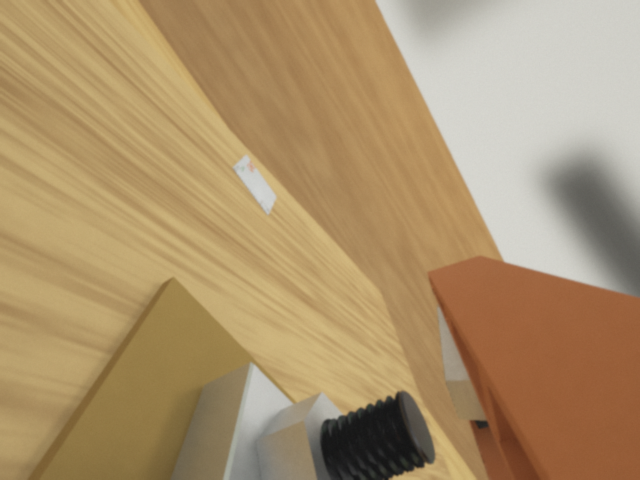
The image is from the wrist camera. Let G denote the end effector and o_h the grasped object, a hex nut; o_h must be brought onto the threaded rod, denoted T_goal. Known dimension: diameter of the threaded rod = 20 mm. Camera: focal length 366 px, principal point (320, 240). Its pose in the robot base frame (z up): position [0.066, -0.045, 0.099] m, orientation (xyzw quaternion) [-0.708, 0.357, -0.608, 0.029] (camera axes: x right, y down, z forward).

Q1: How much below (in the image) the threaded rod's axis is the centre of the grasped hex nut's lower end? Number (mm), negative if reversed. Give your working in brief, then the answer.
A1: Leading end at (450, 349), threaded rod at (419, 424)
Gap along the axis ≈ 16.3 mm
Pushed straight on, it lands at (400, 371)
Its miss has a component of 56.4 px up in the image
Scale that way ≈ 3.81 px/mm
Offset = 56.4 / 3.81 = 14.8 mm
So: -14.8
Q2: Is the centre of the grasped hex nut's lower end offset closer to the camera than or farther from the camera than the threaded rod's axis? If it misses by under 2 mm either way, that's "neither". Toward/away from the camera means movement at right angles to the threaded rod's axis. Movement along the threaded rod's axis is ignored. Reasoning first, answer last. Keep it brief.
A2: Leading end at (450, 349), threaded rod at (419, 424)
Gap along the axis ≈ 16.3 mm
Pushed straight on, it lands at (400, 371)
Its miss has a component of 4.2 px farther from the camera
Scale that way ≈ 0.79 px/mm
Offset = 4.2 / 0.79 = 5.3 mm
So: Farther
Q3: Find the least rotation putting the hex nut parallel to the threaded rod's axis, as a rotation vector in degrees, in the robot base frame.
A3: [-11, 17, 0]
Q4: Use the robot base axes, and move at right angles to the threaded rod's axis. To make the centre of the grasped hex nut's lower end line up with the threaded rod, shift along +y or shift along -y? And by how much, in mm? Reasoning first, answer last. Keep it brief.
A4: Move down in the image ≈ 14.8 mm, along [-0.78, -0.63, 0.00]
Move farther from the camera ≈ -5.4 mm, along [0.63, -0.78, 0.00]
y: 14.8 × -0.63 + -5.4 × -0.78 = -5.1 mm
So: 5.1 mm -y
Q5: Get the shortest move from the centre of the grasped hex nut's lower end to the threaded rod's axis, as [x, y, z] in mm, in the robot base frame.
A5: [-14.9, -5.2, 0.0]
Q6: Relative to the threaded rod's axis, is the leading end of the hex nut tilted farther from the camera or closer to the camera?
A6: Farther
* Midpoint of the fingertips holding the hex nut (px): (469, 333)
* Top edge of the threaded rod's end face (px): (404, 391)
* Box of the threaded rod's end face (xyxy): [403, 391, 435, 461]
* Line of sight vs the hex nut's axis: 82°
